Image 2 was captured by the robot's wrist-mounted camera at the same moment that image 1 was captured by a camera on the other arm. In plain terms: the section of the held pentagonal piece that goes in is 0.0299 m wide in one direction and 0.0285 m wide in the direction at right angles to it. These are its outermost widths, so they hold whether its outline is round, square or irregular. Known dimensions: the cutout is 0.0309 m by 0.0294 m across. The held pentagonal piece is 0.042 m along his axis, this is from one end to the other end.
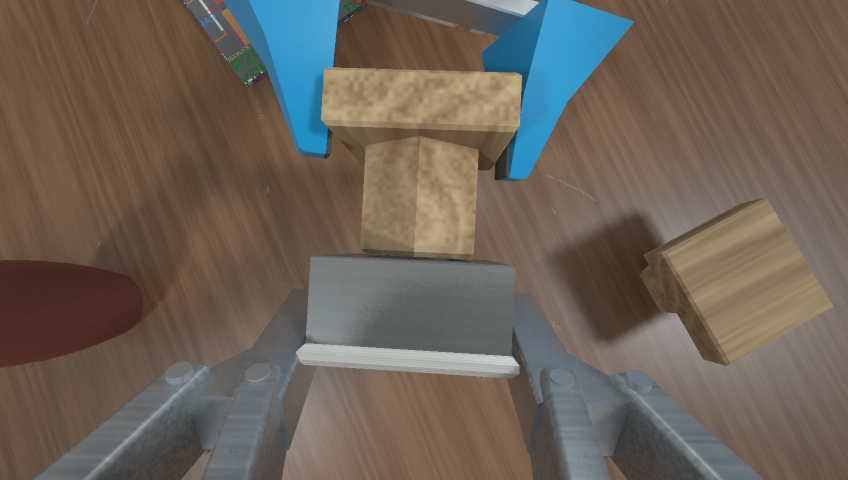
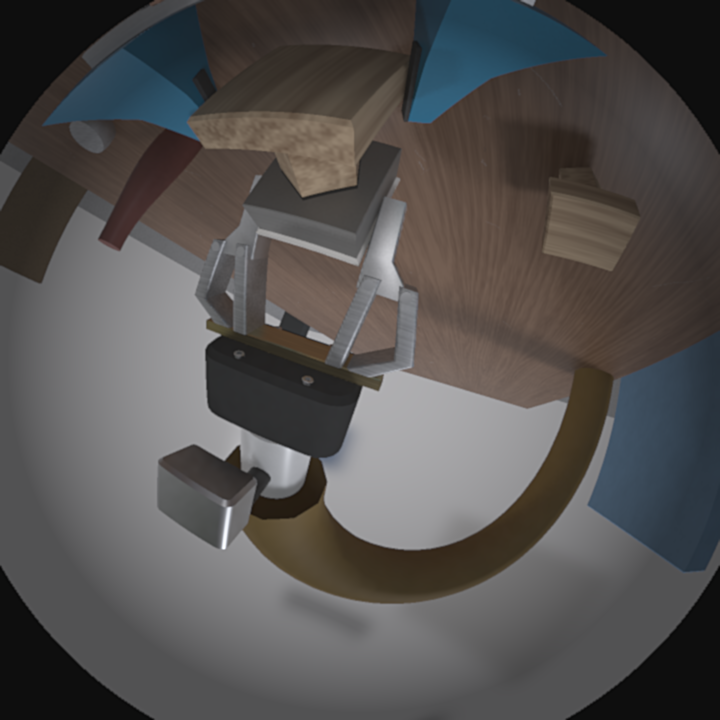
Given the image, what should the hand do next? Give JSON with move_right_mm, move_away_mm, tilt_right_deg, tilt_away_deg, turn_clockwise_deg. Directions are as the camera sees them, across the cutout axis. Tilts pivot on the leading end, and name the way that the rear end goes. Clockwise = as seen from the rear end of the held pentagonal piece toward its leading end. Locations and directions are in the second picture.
{"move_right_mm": 0.1, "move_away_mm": 0.2, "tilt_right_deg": 0, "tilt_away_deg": 0, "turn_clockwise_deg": 0}
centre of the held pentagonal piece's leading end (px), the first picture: (417, 255)
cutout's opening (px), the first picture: (417, 258)
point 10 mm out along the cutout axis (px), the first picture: (418, 222)
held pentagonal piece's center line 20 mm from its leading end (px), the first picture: (420, 183)
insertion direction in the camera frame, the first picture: [-0.05, 1.00, -0.02]
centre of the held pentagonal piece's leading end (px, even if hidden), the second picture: (323, 168)
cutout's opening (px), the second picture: (323, 169)
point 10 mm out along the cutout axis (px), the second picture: (320, 150)
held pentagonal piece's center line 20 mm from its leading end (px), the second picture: (315, 127)
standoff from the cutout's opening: 0.7 mm
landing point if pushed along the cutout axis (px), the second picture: (323, 169)
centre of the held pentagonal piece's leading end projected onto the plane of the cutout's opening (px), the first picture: (417, 258)
